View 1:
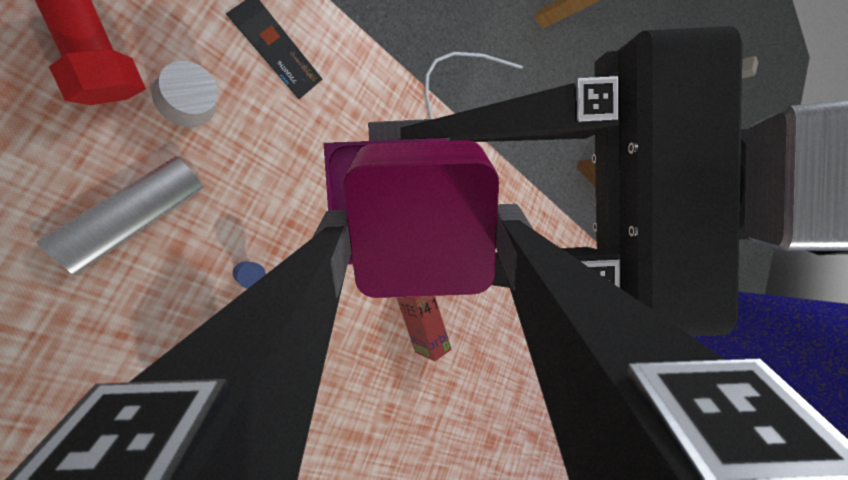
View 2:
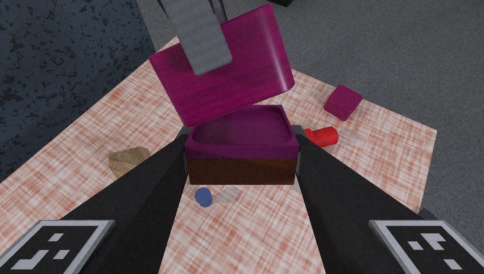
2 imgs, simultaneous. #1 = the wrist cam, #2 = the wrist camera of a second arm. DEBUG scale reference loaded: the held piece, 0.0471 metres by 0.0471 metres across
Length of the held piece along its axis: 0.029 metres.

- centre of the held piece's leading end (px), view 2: (238, 94)
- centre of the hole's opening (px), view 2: (242, 121)
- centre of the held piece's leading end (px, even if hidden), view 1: (421, 203)
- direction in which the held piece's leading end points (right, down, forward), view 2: [0.37, 0.85, 0.39]
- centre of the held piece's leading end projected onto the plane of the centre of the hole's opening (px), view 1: (419, 203)
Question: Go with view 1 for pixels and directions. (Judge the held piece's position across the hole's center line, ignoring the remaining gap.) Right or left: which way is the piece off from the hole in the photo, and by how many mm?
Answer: Right, 13 mm
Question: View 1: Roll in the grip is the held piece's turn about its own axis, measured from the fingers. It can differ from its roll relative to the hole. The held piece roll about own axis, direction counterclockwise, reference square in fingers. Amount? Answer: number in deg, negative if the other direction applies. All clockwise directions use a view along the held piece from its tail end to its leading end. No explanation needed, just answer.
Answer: 0
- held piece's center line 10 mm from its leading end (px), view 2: (230, 74)
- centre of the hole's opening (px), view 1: (389, 202)
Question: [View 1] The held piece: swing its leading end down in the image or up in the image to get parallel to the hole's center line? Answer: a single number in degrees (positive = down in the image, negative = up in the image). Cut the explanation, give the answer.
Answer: 22
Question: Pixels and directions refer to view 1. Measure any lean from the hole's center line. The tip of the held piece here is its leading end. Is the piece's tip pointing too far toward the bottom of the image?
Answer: No
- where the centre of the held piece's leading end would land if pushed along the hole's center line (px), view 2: (239, 132)
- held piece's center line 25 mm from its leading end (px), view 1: (422, 231)
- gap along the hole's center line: 19 mm
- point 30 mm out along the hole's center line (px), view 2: (242, 65)
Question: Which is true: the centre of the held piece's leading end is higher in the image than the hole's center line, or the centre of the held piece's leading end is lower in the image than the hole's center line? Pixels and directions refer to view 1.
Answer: lower
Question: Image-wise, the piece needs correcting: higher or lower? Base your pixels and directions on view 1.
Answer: Higher
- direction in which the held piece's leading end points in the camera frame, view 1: [-0.02, -0.44, 0.90]
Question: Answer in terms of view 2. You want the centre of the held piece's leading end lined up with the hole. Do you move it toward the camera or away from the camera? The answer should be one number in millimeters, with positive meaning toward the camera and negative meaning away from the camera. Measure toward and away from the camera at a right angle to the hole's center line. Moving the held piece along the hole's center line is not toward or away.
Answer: -13
